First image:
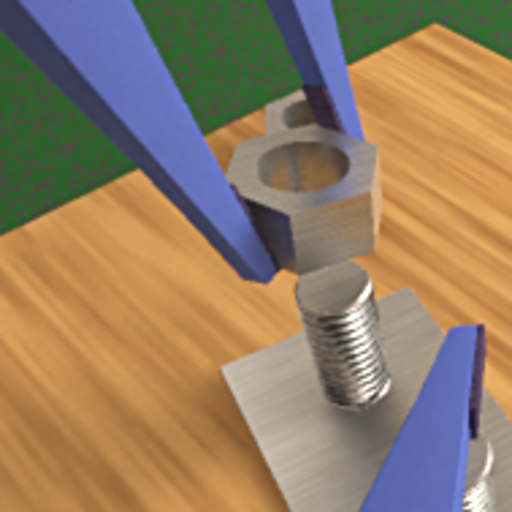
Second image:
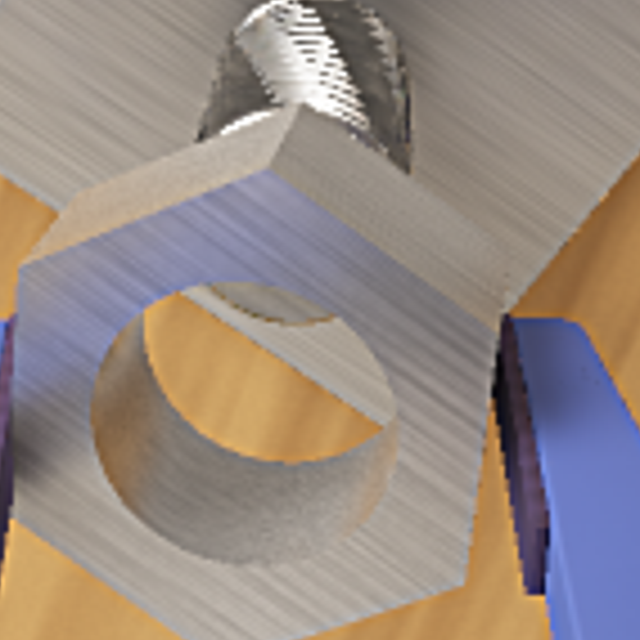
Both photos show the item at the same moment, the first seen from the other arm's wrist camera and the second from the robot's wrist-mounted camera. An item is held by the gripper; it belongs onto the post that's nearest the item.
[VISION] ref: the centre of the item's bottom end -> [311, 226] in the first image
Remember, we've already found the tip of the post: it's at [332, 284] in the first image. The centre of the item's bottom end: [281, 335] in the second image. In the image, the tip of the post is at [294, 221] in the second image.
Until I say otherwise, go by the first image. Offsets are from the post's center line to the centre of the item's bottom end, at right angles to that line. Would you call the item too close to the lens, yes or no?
No
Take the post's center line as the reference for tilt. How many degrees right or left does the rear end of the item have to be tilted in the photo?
5° left.
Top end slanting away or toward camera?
away
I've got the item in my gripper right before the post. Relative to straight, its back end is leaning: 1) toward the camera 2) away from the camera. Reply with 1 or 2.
2
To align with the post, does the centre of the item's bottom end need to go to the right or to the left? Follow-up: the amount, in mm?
1.7 mm right
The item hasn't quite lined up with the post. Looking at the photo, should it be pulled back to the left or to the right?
It should be pulled back to the right.
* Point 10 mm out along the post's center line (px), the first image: [325, 255]
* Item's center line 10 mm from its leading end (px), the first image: [306, 191]
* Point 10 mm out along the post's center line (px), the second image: [288, 264]
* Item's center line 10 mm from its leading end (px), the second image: [259, 387]
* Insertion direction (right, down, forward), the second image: [0.06, -0.35, 0.93]
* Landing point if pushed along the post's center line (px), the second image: [293, 247]
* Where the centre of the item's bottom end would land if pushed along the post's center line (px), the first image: [324, 281]
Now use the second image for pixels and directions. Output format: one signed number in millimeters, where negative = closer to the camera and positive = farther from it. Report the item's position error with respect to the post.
2.3
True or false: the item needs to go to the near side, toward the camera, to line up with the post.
True
